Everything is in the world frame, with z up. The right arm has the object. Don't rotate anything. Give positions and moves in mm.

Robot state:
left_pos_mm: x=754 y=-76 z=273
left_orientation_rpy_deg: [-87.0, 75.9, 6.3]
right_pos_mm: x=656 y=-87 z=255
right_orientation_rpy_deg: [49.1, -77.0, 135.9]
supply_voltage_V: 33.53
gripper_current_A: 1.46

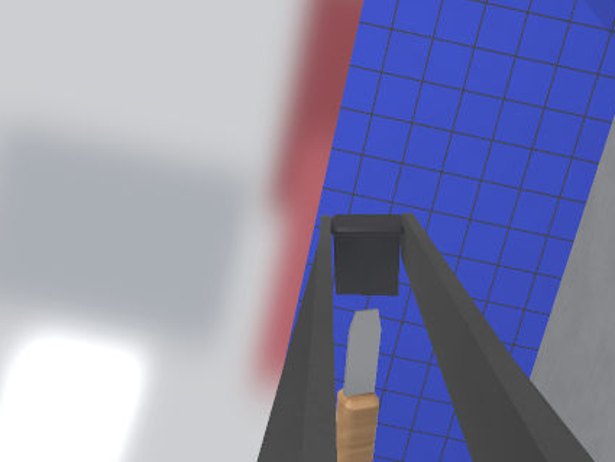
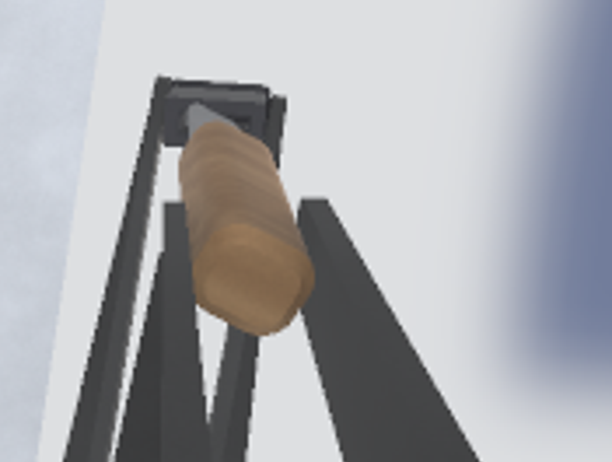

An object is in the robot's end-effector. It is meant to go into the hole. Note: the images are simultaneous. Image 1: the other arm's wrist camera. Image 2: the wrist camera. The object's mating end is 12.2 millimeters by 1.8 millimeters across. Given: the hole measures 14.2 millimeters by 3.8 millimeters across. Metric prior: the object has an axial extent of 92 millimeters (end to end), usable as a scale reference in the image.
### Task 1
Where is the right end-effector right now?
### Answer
x=656 y=-87 z=255
